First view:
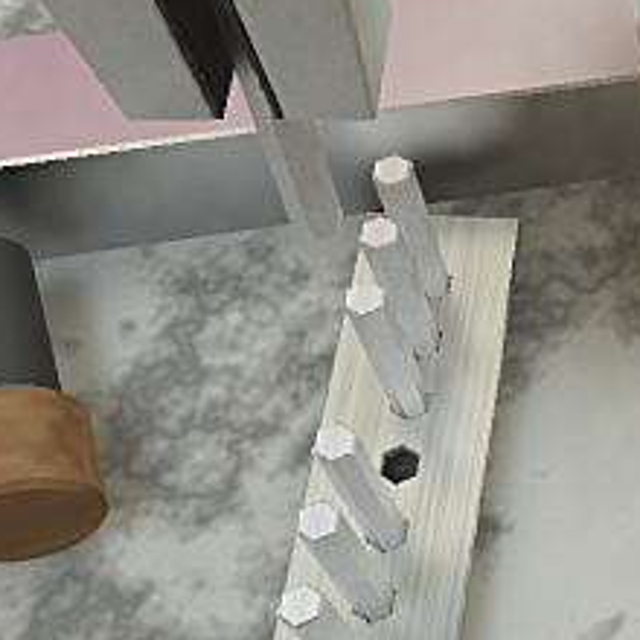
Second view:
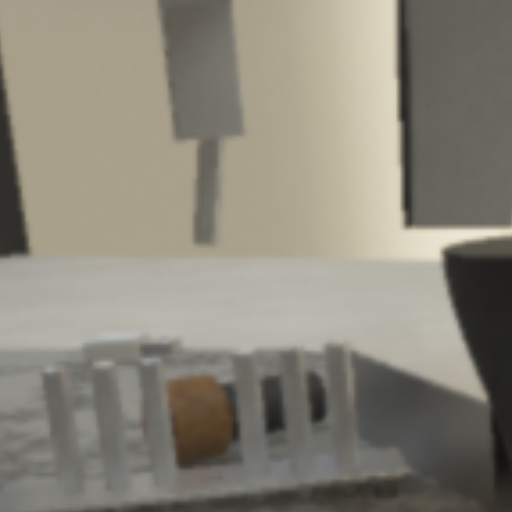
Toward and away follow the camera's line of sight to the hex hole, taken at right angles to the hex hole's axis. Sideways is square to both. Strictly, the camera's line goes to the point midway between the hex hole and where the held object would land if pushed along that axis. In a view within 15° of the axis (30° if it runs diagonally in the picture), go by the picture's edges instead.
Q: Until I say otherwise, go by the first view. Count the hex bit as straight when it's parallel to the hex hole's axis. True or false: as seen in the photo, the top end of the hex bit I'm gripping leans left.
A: False

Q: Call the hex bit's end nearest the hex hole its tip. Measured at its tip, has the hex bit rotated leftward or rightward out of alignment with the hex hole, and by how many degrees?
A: Leftward, 5°

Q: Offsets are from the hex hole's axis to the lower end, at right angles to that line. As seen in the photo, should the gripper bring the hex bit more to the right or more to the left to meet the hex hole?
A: It should bring it more to the left.

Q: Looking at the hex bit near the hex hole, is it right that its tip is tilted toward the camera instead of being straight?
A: Yes

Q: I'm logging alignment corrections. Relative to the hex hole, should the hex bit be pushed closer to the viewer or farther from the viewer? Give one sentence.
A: It should be pushed closer to the viewer.

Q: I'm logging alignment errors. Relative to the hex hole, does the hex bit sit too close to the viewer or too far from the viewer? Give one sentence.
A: It sits too far from the viewer.
